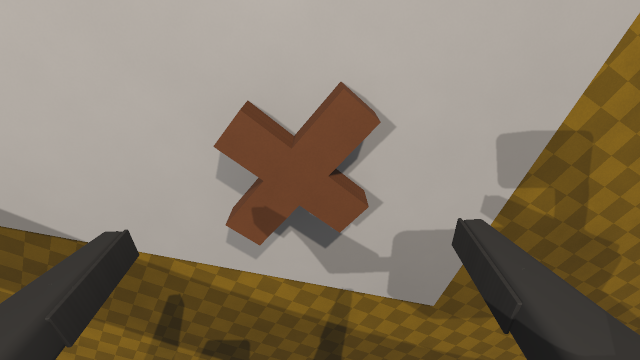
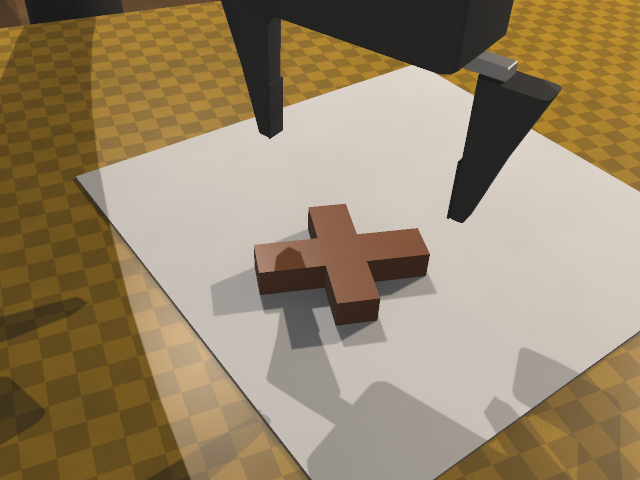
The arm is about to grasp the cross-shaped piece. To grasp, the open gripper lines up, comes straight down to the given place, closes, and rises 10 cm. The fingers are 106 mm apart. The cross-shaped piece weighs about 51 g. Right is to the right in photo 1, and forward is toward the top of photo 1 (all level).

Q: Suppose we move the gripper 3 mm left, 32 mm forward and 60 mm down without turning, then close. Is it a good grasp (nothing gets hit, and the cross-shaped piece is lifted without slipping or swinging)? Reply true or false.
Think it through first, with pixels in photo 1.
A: Open fingertips: [178, 100] and [409, 91]
Their height above the table: 6 mm
Way in: clear.
The fingers overlap it by 10 mm from their tips.
They only catch its edge, so the first finger pushes it aside.
Answer: false
